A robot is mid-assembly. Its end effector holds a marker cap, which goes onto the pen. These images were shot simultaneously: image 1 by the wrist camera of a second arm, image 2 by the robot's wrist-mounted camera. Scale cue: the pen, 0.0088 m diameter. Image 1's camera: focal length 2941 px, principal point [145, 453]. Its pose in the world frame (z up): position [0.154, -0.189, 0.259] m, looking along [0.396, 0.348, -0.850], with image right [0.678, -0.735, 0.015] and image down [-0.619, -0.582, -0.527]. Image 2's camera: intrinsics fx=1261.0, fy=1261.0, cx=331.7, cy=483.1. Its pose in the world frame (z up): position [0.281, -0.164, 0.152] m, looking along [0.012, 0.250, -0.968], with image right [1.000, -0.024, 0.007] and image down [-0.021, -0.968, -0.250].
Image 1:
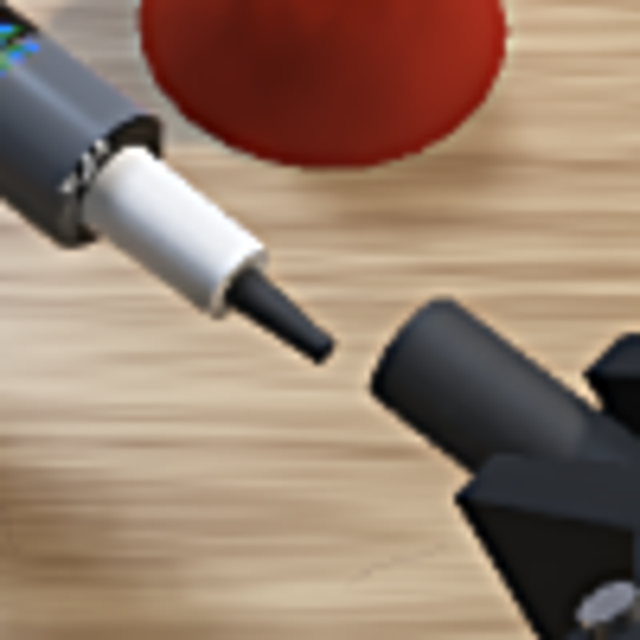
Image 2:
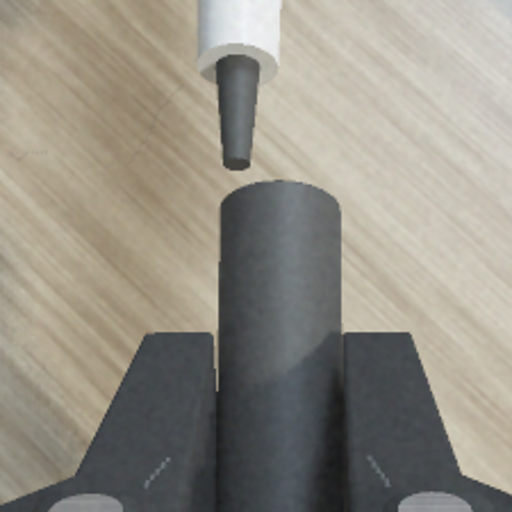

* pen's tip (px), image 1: [326, 352]
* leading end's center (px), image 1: [409, 346]
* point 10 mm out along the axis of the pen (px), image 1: [410, 418]
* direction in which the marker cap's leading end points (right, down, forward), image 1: [-0.72, -0.59, 0.35]
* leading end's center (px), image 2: [280, 207]
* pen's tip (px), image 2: [236, 164]
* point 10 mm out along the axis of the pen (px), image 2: [235, 260]
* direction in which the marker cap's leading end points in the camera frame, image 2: [-0.01, -0.97, 0.25]
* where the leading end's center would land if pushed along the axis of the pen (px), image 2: [280, 151]
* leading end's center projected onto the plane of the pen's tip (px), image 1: [360, 308]
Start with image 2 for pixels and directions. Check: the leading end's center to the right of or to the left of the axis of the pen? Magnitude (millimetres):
4 mm right
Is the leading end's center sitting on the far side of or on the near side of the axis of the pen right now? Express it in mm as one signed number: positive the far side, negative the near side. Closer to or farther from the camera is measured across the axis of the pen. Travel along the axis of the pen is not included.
-3
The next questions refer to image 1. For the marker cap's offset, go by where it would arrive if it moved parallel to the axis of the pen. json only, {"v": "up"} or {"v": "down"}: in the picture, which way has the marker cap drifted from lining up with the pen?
{"v": "up"}
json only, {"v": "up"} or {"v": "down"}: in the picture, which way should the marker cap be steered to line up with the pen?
{"v": "down"}
